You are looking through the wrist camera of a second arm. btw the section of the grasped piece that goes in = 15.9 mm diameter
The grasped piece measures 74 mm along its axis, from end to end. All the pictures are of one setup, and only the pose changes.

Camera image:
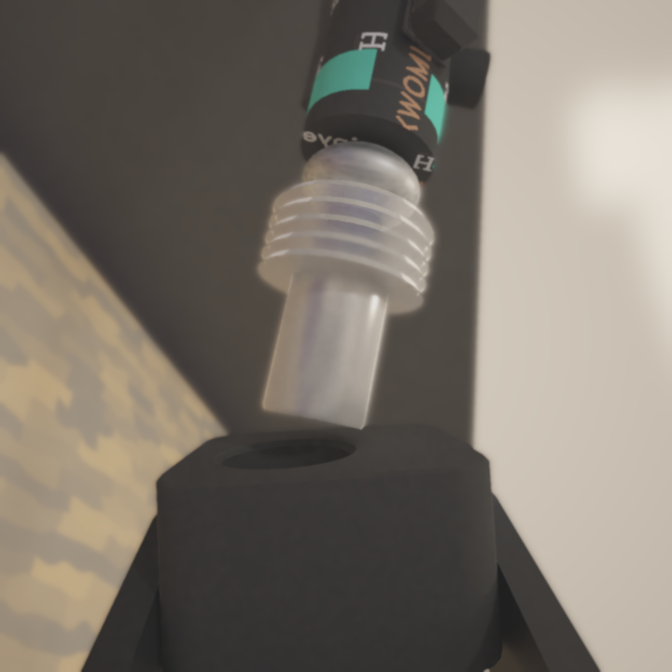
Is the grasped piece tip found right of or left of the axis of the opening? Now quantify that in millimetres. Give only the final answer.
Right, 4 mm
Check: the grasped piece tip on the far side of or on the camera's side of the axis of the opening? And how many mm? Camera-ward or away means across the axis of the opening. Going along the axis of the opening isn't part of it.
Far side, 5 mm
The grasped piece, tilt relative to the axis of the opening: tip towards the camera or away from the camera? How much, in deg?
Towards, 8°
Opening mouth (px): x=286, y=452
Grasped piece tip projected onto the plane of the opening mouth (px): x=313, y=443

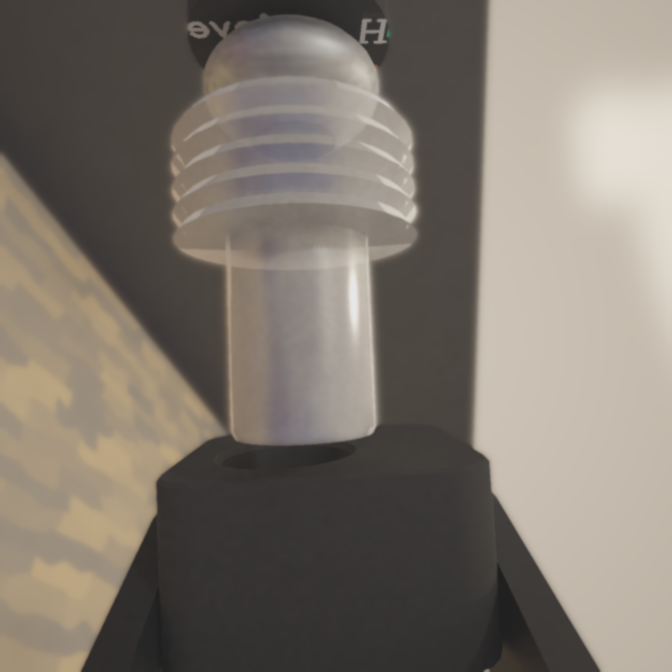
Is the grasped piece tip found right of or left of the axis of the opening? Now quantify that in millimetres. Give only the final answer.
Right, 2 mm
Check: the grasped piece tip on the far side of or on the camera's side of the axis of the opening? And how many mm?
Camera's side, 15 mm
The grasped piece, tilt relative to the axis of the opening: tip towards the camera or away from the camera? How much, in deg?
Towards, 2°
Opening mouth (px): x=286, y=452
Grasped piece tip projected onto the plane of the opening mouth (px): x=306, y=477
